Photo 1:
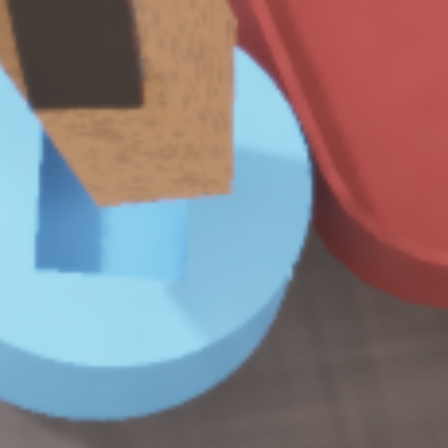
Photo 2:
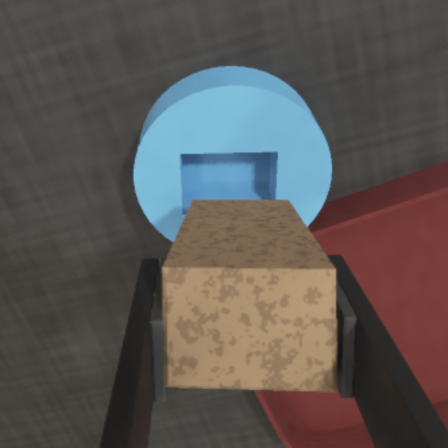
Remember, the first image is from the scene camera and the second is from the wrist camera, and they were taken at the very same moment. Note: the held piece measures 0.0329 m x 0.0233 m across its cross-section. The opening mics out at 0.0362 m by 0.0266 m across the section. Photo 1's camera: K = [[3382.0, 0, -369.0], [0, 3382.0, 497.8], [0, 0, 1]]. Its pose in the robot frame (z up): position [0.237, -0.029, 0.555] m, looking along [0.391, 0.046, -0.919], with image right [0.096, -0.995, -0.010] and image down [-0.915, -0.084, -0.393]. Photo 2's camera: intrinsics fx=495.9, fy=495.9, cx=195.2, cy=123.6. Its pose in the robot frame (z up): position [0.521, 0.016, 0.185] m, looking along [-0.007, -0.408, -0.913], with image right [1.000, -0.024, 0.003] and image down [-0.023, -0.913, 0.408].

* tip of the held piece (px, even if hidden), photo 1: (169, 116)
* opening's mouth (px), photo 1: (113, 185)
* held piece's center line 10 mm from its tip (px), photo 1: (153, 91)
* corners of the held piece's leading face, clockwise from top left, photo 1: (112, 43), (232, 28), (228, 191), (106, 204)
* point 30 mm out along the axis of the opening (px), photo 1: (135, 100)
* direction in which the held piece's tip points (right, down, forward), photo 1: [0.40, 0.34, 0.85]
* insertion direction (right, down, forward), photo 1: [0.01, 0.39, 0.92]
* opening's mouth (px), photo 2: (228, 184)
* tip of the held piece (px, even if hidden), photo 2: (240, 232)
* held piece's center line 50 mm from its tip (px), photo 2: (244, 280)
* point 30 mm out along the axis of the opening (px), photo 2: (234, 232)
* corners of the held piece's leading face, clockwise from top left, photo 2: (195, 201), (285, 201), (285, 263), (196, 262)
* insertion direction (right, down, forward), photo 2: [0.00, -0.41, 0.91]
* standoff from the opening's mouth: 20.9 mm
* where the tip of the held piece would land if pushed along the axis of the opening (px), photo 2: (236, 199)
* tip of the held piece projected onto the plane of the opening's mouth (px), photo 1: (153, 174)
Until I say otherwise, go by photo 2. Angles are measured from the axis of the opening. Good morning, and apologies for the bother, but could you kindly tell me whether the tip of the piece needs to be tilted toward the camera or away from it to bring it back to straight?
Toward
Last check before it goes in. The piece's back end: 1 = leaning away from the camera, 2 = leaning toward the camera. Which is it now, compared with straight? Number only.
2
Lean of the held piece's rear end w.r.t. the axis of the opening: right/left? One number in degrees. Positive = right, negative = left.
-1
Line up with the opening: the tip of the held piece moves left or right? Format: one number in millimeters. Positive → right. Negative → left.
-2.0
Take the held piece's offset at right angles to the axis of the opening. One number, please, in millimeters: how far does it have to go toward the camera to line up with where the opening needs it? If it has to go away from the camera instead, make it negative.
+7.3 mm
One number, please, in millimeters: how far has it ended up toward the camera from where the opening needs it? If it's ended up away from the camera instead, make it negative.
-7.3 mm
